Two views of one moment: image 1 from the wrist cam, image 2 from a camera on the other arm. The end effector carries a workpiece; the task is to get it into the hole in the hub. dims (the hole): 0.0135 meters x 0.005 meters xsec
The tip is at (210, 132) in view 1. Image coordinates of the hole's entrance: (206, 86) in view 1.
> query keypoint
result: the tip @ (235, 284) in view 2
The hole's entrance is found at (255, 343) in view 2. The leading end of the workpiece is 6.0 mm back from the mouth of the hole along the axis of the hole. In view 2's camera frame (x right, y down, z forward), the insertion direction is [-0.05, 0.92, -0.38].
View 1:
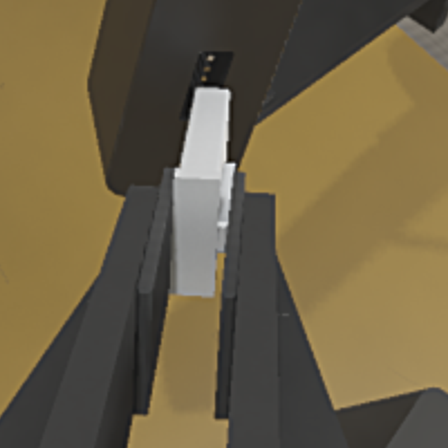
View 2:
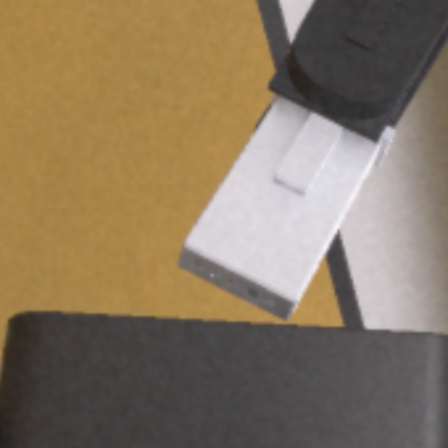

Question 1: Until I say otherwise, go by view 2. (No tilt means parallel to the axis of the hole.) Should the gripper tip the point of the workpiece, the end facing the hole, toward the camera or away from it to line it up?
Away from it

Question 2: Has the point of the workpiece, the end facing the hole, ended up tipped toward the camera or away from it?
Toward the camera

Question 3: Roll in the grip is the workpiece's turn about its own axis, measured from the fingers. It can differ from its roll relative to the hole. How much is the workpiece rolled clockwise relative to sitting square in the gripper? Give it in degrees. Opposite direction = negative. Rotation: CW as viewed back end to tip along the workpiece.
0.0

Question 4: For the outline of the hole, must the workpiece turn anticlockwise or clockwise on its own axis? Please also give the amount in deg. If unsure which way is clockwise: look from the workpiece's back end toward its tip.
9.1° clockwise

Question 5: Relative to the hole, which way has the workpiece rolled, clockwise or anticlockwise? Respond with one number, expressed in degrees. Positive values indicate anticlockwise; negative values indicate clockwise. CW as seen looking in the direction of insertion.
9.1

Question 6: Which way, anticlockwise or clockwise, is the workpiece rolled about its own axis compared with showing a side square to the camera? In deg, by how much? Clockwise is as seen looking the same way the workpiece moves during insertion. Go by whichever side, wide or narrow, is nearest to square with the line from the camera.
6.4° clockwise

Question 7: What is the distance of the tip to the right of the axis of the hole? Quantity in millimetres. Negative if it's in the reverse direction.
-3

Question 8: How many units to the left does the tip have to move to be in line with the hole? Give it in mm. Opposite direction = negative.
-3

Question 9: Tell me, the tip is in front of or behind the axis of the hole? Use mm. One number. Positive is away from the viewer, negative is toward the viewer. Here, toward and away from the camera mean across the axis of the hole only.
0
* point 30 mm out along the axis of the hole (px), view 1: (263, 272)
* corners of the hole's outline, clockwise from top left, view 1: (200, 51), (235, 51), (211, 120), (178, 120)
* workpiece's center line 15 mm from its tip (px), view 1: (202, 186)
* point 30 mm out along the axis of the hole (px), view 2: (276, 71)
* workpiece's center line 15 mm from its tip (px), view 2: (294, 184)
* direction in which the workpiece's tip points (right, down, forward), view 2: [-0.38, 0.65, -0.66]
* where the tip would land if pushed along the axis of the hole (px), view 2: (230, 342)
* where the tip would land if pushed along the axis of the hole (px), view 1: (200, 99)
